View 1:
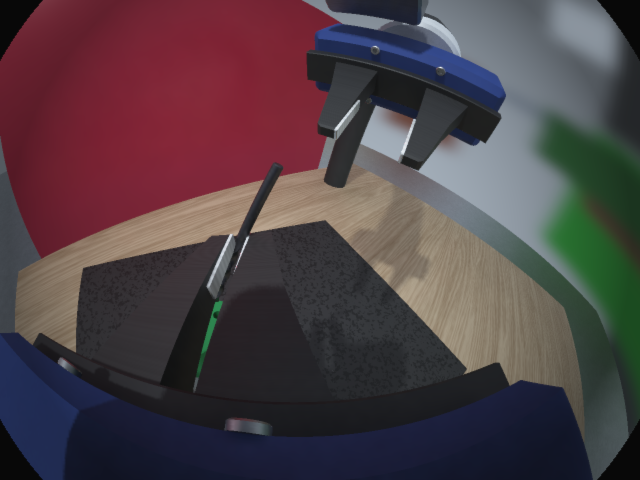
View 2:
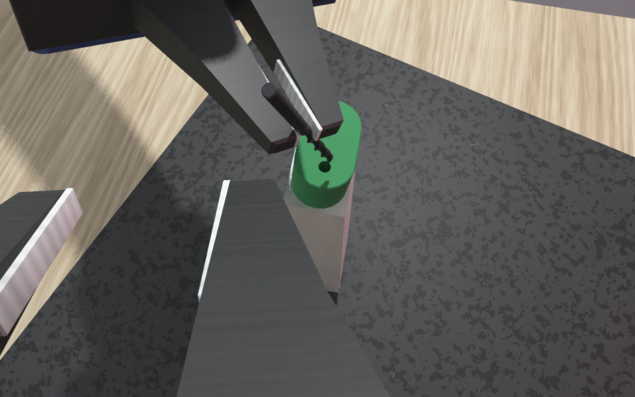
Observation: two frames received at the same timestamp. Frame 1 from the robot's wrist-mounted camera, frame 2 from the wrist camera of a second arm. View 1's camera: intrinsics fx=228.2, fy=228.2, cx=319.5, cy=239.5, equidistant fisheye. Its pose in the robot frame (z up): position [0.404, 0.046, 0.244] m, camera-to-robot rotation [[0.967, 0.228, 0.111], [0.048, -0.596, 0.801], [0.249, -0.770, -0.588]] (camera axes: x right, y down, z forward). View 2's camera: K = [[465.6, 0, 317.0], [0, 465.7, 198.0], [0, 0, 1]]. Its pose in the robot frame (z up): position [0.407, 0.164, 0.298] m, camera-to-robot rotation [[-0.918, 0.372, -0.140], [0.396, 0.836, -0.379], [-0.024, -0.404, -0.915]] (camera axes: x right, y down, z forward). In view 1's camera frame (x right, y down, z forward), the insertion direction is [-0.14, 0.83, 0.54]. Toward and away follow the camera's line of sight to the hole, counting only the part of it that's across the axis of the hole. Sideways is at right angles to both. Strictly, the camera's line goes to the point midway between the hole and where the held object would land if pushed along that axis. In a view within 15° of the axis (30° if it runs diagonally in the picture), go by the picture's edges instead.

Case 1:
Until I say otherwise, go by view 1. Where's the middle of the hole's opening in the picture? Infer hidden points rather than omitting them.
[217, 314]
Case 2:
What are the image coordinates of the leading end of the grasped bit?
[215, 300]
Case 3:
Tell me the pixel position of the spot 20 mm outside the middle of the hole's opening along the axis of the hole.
[209, 282]
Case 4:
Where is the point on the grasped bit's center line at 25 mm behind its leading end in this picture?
[232, 258]
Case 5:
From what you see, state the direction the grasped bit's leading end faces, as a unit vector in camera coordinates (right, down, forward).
[-0.52, 0.76, 0.40]
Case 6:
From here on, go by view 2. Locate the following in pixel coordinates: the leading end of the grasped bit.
[329, 159]
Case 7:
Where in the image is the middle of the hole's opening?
[324, 166]
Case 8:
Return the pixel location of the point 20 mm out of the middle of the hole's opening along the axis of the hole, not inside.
[332, 137]
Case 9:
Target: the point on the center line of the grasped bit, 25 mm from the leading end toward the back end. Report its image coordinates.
[311, 138]
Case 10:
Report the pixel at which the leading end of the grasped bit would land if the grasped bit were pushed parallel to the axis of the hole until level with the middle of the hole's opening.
[326, 169]
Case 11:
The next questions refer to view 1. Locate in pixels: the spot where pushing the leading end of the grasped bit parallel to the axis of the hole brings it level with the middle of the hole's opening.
[218, 312]
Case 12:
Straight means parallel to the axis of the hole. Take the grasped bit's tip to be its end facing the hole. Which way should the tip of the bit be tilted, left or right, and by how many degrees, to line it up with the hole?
Right, 22 degrees
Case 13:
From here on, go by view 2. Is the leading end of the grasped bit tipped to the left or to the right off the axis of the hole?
Right
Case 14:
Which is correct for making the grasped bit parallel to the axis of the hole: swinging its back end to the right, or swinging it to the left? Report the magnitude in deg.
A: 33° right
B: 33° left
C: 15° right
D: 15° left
C
